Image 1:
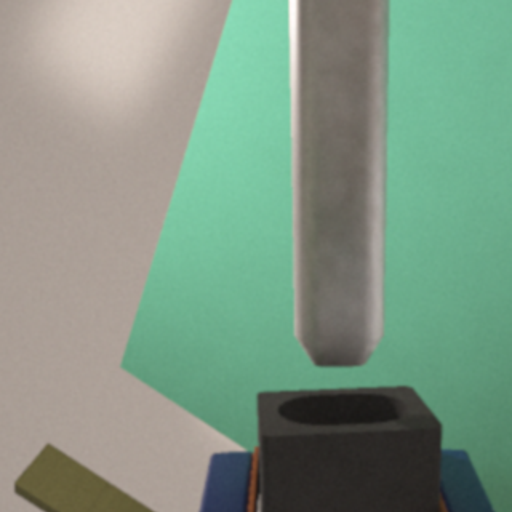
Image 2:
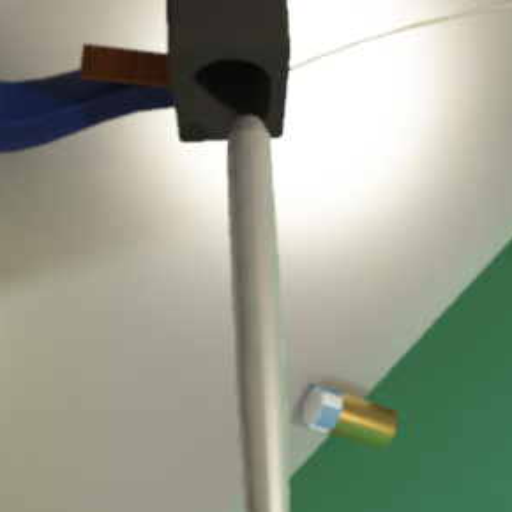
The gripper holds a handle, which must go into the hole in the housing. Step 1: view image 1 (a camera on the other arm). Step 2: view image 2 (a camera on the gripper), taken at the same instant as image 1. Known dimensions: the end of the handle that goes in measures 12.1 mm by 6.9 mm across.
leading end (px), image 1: [339, 363]
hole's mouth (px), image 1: [343, 408]
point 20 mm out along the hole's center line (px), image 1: [343, 260]
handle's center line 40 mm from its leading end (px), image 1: [339, 48]
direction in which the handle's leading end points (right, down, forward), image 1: [0.01, 0.97, 0.25]
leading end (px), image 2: [247, 129]
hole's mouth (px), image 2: [230, 98]
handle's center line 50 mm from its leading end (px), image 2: [263, 448]
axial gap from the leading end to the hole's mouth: 6 mm
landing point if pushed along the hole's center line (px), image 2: [245, 96]
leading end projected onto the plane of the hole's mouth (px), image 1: [339, 402]
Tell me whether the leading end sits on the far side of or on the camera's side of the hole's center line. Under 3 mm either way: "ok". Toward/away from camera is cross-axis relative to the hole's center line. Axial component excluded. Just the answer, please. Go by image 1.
ok
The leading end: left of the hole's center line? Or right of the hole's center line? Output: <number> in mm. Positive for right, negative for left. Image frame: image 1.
-1
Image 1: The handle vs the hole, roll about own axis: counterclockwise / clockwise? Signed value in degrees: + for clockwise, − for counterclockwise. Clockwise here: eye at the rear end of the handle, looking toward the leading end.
+2
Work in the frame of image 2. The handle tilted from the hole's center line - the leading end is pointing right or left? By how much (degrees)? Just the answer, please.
0°
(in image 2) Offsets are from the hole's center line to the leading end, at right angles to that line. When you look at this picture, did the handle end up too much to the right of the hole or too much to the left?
right
